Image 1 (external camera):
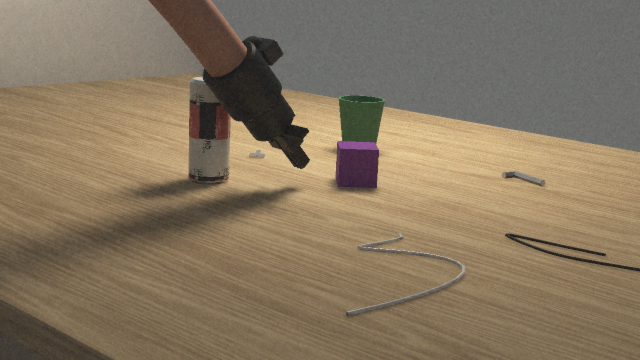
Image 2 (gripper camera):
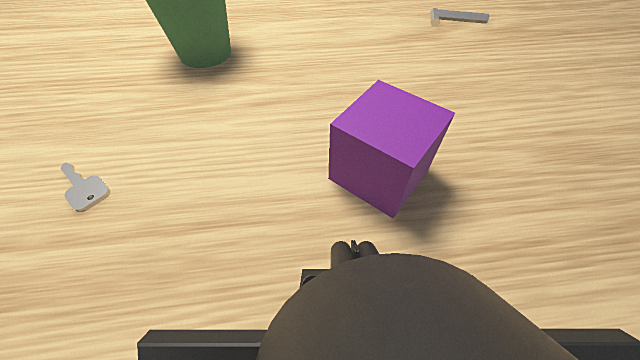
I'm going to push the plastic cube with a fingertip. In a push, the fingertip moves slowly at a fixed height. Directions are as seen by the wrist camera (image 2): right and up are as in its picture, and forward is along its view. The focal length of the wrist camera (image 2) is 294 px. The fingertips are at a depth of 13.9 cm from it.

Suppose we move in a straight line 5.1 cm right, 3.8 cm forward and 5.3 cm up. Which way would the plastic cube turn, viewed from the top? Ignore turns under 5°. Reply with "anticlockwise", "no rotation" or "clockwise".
anticlockwise

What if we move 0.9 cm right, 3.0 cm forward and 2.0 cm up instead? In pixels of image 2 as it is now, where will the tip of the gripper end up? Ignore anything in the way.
(363, 210)
